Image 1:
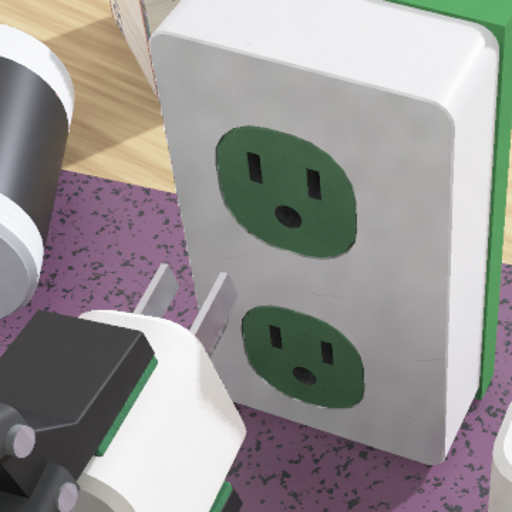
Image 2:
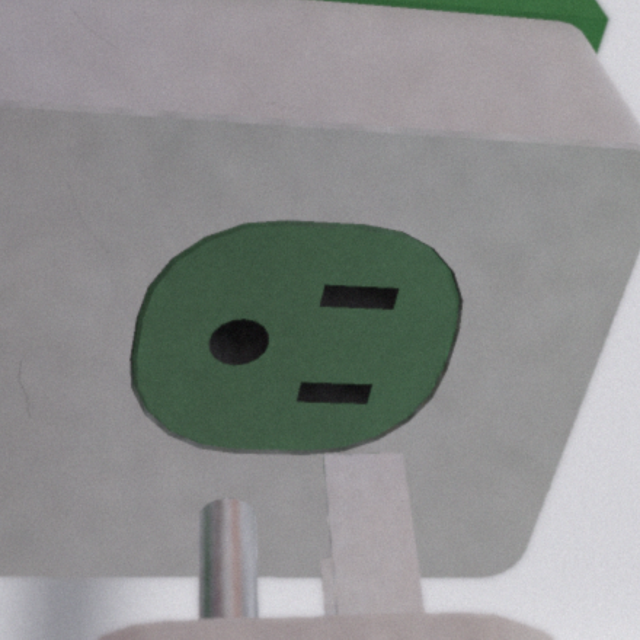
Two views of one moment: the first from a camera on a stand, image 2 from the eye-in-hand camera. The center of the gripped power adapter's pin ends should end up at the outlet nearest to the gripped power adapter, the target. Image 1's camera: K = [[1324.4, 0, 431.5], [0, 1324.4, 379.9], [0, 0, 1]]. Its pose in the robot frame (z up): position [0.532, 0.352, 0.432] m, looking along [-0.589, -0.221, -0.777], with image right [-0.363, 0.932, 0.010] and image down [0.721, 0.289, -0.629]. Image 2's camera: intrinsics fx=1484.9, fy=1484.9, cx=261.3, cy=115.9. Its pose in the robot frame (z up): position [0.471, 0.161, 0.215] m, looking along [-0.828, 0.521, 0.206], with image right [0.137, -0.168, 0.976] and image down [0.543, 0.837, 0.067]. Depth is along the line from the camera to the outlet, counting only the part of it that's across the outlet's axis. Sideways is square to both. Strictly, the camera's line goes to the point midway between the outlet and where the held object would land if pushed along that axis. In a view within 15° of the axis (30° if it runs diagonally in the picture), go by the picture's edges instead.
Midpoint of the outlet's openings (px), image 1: (286, 195)
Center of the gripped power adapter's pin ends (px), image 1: (209, 295)
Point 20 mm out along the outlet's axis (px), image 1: (240, 263)
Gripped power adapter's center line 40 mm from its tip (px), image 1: (116, 468)
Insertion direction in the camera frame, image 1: [0.36, -0.72, 0.59]
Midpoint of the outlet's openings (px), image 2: (297, 344)
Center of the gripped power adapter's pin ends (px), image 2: (297, 511)
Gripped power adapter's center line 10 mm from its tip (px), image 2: (304, 613)
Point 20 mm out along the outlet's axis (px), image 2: (332, 496)
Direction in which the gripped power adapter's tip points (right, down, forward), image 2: [-0.03, -0.57, 0.82]
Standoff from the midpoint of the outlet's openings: 25.8 mm
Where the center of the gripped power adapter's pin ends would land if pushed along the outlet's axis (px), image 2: (256, 309)
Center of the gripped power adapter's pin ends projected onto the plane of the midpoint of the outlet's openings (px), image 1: (268, 207)

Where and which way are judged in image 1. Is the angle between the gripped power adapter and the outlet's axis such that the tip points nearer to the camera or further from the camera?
Nearer

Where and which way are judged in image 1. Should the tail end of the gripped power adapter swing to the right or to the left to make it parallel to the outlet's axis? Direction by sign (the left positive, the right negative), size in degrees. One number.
5.0

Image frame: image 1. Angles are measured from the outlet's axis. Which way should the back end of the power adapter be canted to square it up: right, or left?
It should be canted left.

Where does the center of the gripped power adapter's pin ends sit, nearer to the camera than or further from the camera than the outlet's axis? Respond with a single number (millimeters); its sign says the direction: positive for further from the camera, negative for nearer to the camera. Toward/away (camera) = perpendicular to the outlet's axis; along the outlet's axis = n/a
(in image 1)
6.4

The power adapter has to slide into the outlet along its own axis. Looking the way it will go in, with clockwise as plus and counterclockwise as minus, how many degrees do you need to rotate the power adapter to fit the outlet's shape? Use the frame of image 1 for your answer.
+10.0°

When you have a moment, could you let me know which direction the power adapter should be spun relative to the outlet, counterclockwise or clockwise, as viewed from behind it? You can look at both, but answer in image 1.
Clockwise
